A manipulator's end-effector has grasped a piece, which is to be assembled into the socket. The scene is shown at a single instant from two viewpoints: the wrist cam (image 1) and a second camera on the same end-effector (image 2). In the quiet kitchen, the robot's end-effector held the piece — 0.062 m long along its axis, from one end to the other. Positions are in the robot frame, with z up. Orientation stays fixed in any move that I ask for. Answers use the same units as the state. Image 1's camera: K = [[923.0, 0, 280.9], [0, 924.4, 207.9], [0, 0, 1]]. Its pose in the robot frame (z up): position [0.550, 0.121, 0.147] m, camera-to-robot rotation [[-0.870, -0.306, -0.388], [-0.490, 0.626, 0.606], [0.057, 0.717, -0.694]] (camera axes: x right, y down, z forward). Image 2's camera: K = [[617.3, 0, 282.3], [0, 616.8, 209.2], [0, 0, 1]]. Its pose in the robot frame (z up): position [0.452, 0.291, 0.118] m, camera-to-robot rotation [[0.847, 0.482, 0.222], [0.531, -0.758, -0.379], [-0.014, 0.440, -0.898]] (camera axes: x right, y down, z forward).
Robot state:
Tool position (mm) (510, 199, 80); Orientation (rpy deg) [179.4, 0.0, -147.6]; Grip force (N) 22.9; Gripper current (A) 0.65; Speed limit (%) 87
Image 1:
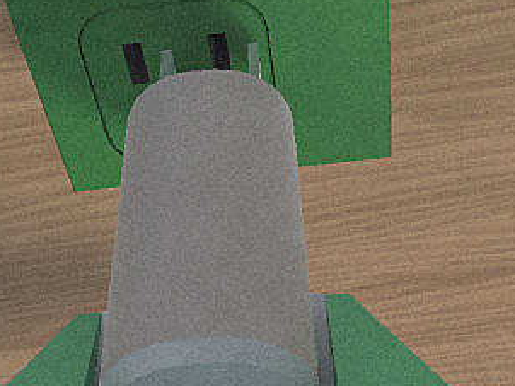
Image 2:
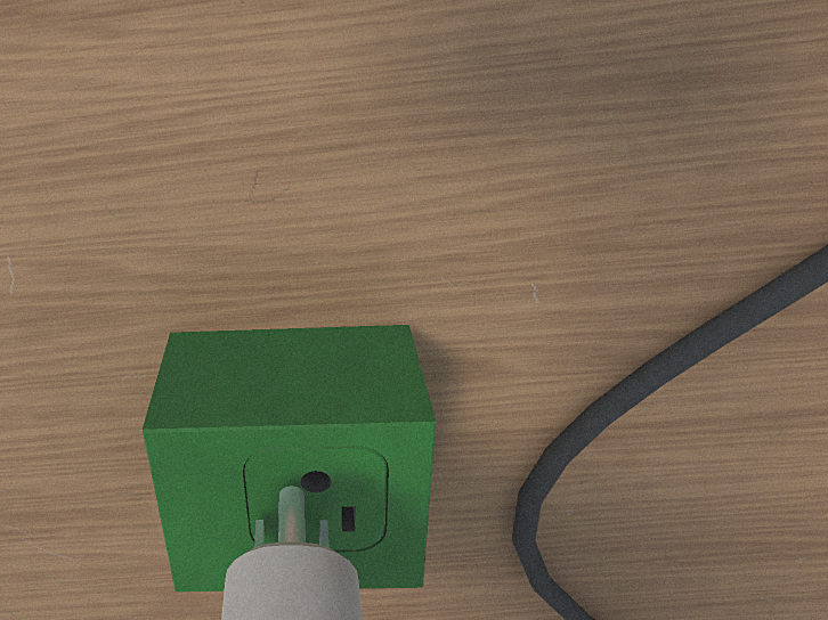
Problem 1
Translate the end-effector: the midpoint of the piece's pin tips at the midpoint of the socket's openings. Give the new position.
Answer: (514, 202, 78)
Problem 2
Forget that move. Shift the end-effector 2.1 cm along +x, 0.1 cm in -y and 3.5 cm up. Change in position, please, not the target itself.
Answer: (21, -1, 35)
